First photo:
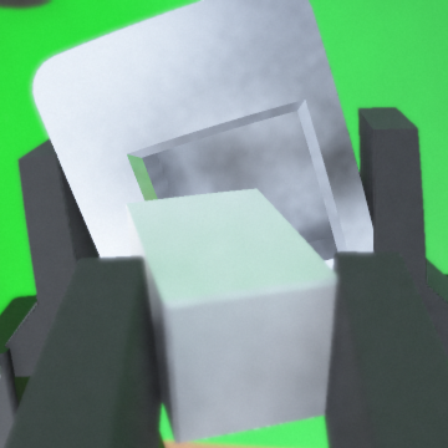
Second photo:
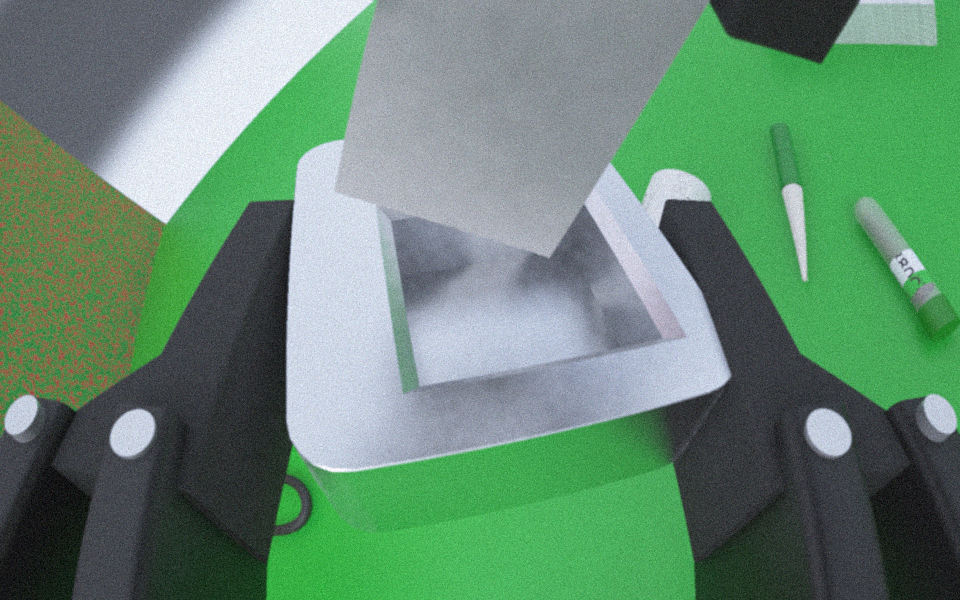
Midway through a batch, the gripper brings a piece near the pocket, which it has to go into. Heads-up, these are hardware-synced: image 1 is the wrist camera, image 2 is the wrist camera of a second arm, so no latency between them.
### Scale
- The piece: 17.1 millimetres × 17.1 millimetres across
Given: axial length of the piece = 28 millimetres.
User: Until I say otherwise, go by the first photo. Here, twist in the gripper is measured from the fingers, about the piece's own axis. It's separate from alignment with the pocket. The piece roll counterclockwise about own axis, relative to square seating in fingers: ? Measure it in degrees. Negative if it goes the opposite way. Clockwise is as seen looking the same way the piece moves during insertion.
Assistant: -1

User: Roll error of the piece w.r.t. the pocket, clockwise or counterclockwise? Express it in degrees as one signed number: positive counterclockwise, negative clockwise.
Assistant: -17

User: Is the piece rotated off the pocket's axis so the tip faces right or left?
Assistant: left

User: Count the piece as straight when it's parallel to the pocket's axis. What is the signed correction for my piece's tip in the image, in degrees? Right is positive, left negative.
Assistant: 19°

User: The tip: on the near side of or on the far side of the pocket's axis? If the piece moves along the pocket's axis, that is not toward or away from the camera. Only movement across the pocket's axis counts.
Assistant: far side

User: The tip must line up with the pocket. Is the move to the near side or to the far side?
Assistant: near side
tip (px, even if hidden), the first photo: (194, 253)
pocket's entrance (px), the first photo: (242, 210)
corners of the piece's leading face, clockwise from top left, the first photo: (129, 205), (251, 191), (251, 297), (140, 314)
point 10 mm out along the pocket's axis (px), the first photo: (238, 233)
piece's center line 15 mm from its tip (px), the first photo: (222, 306)
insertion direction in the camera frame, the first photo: [0.06, -0.54, 0.84]
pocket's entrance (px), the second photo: (515, 262)
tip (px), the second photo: (455, 164)
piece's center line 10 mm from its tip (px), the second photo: (494, 66)
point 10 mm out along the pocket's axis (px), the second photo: (520, 184)
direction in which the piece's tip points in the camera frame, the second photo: [-0.33, 0.59, 0.74]
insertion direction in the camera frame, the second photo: [0.00, 0.68, 0.73]
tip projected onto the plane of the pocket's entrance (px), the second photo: (459, 271)
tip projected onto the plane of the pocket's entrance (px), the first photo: (204, 221)

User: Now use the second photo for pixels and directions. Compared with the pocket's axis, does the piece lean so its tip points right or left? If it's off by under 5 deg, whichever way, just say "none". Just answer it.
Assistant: left

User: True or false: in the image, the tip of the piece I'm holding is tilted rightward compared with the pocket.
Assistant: False

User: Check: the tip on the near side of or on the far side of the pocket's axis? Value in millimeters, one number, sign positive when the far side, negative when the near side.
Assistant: -1

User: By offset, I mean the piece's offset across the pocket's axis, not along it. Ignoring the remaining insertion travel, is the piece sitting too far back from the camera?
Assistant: No.

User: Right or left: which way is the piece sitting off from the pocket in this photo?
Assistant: left
